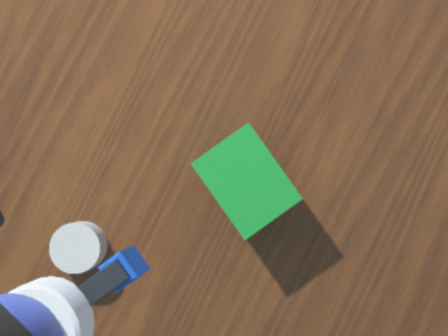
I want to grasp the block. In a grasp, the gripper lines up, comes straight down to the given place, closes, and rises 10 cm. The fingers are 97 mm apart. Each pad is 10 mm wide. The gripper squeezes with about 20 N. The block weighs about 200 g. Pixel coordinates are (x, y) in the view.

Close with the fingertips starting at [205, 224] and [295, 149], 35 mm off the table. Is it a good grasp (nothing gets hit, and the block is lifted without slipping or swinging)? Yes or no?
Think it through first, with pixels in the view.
Way in: clear.
The fingers overlap it by 16 mm from their tips.
Width at the pads: 57 mm
Once gripped, the pads press on it about 5° from head-on.
Weight: about 200 g
Center of mass: [248, 181], 5 mm horizontally from the middle of where it's gripped
The pads can hold that.
Answer: Yes
